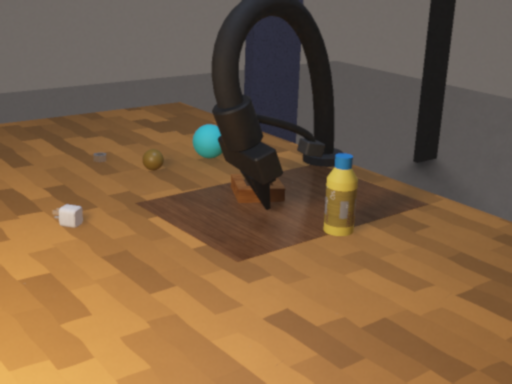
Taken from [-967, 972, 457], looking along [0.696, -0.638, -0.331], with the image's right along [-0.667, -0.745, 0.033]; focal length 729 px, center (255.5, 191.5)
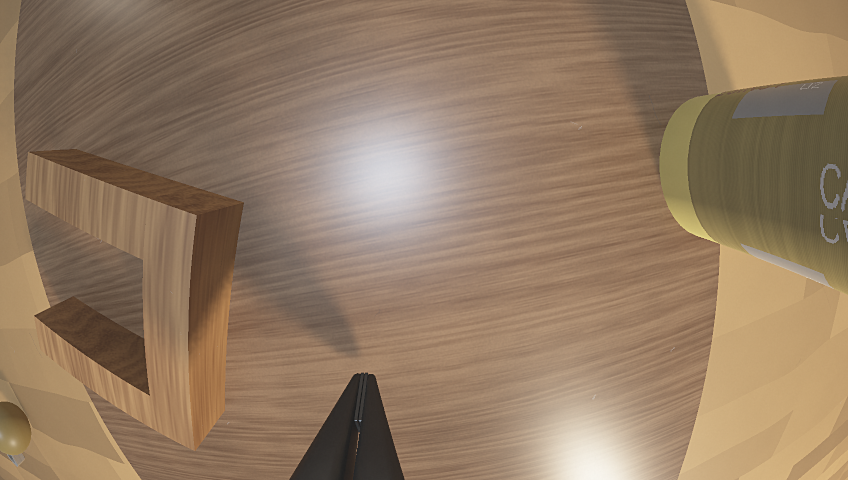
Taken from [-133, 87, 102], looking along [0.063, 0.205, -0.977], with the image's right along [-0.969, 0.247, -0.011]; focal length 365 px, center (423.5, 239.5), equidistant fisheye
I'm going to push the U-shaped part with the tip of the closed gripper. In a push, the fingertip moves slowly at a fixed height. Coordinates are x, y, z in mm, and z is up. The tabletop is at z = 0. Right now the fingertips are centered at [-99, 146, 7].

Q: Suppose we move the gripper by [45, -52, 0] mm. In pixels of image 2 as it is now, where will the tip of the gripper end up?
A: [189, 255]

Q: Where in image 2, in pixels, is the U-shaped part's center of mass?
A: [126, 298]

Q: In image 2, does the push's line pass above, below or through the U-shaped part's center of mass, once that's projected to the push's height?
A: Above it

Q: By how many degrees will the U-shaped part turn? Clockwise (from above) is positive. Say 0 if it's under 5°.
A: -12

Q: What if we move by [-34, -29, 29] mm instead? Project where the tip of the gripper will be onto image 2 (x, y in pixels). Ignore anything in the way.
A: [462, 308]

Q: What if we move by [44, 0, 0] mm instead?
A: [250, 394]

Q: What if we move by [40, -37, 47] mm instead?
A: [121, 371]
